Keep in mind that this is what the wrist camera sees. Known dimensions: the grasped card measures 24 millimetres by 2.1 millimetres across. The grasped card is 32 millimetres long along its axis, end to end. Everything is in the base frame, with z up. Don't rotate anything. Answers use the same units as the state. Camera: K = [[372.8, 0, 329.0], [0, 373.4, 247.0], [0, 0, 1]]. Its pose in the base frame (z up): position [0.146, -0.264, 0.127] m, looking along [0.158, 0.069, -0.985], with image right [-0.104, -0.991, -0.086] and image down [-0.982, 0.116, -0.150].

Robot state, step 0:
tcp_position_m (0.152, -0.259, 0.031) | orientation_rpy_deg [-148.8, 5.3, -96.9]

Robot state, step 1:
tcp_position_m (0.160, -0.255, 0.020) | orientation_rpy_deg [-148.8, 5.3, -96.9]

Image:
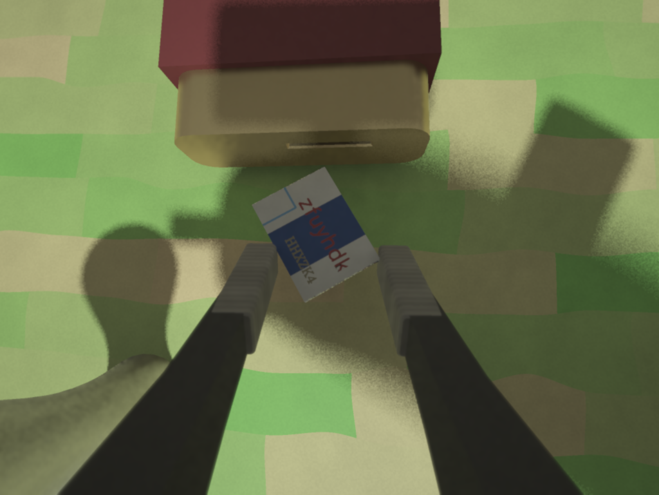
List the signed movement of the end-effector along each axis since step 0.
(0.008, 0.004, -0.011)
